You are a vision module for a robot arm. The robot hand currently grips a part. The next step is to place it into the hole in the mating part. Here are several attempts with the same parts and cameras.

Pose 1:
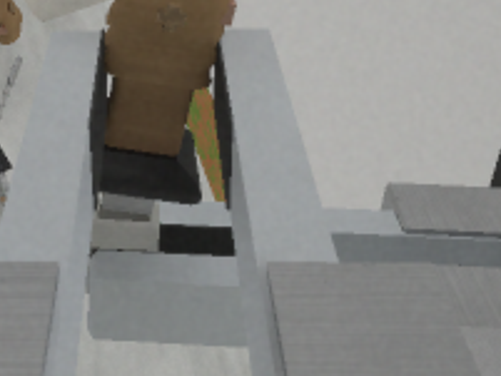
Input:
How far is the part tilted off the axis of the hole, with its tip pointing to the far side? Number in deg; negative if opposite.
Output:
0
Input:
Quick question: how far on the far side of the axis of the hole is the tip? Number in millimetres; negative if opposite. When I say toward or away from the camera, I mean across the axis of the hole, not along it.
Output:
-7.4
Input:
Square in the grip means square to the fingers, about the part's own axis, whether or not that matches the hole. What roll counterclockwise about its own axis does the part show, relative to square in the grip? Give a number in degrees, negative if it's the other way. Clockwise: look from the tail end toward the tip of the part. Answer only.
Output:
2
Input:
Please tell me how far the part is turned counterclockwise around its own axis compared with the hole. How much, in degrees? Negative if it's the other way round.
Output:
2
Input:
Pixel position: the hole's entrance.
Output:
[124, 212]
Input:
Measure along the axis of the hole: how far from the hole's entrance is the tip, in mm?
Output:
7.6 mm

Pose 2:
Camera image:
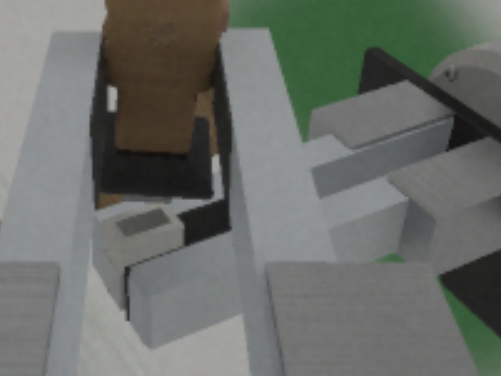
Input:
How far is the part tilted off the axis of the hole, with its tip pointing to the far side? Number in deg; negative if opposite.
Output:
5
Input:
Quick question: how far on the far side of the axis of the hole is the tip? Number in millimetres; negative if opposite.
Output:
-1.3
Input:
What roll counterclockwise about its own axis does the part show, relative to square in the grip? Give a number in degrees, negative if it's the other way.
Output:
0
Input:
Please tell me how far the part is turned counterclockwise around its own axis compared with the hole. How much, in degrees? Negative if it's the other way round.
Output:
-28
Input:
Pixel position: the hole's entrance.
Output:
[143, 222]
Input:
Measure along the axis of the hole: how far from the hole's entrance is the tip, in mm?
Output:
9.7 mm

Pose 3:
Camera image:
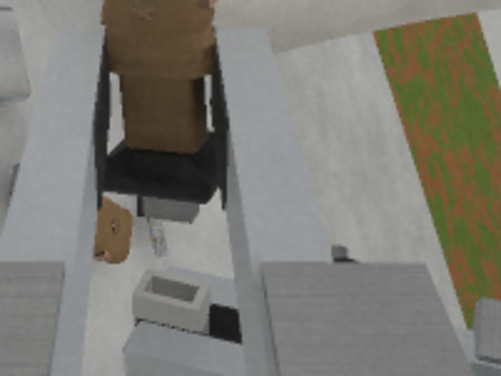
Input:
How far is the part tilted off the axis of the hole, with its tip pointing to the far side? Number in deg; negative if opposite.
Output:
-7
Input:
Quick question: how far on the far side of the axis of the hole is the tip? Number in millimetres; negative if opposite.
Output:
-6.7
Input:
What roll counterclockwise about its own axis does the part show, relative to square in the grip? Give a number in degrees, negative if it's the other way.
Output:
-21
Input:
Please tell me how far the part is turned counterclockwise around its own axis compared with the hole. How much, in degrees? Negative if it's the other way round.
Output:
-1
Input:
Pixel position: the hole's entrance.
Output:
[171, 288]
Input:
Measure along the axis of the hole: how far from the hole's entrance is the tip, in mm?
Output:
27.7 mm

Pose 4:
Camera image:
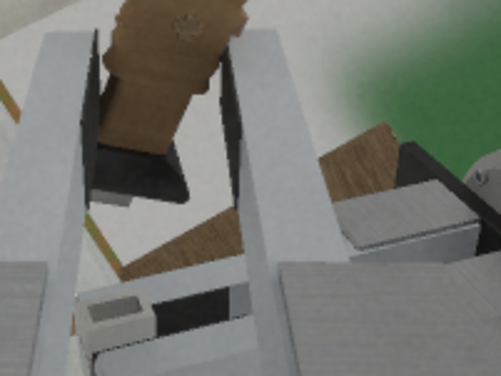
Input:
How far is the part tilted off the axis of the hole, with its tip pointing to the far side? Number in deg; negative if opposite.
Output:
5
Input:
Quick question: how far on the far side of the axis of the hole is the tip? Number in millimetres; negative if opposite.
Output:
6.1
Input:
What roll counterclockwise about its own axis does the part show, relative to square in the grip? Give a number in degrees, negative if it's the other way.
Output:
10
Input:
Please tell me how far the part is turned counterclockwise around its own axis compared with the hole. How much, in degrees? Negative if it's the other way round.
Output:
-7
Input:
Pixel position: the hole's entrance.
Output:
[115, 308]
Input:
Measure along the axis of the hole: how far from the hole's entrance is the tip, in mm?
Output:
29.3 mm

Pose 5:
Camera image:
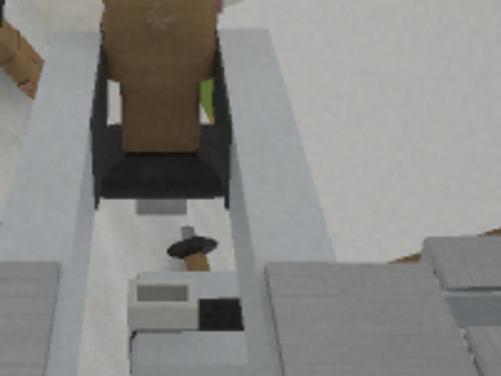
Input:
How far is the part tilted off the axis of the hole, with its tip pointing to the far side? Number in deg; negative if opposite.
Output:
0
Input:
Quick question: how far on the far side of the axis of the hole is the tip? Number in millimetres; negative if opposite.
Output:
0.0
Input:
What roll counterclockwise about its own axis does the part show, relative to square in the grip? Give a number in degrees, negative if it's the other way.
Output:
0
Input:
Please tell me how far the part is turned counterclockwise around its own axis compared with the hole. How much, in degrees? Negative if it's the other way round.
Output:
0
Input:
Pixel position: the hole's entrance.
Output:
[162, 293]
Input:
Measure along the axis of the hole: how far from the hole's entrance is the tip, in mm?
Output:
25.7 mm

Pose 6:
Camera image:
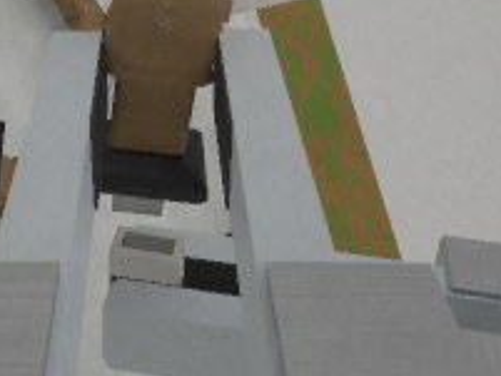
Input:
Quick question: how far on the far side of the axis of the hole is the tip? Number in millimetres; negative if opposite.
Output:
-2.5
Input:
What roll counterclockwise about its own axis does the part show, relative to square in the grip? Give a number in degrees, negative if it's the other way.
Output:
0
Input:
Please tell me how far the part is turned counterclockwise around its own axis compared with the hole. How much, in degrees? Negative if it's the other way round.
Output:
11
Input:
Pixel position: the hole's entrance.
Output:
[148, 243]
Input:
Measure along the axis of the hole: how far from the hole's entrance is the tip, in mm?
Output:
12.1 mm

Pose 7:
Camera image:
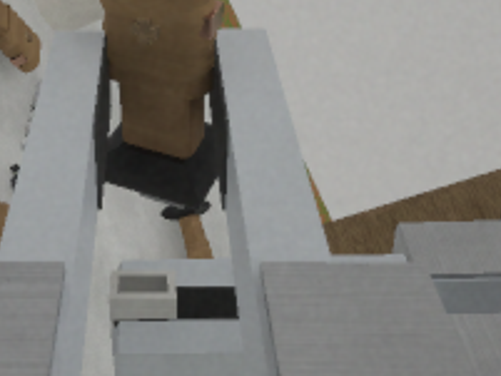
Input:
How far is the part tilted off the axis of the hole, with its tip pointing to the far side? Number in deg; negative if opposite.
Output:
6
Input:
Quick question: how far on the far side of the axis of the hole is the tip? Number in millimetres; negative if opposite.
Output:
-0.3
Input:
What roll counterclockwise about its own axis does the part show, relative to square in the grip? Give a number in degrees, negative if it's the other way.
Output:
-24
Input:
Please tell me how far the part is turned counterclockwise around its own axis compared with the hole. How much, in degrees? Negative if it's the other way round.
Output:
-24
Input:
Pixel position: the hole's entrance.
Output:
[142, 284]
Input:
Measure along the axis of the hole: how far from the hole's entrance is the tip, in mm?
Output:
29.3 mm

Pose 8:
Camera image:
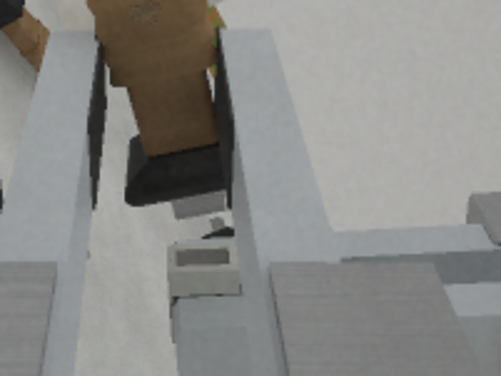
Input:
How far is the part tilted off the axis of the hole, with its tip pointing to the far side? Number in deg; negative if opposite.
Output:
-3
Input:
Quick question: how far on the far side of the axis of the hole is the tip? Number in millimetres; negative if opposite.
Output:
-2.8
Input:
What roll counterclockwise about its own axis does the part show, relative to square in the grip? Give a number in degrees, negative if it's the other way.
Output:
-1
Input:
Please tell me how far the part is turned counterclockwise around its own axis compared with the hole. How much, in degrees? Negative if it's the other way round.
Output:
0
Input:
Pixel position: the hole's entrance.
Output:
[202, 257]
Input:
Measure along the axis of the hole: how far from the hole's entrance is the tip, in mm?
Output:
15.8 mm
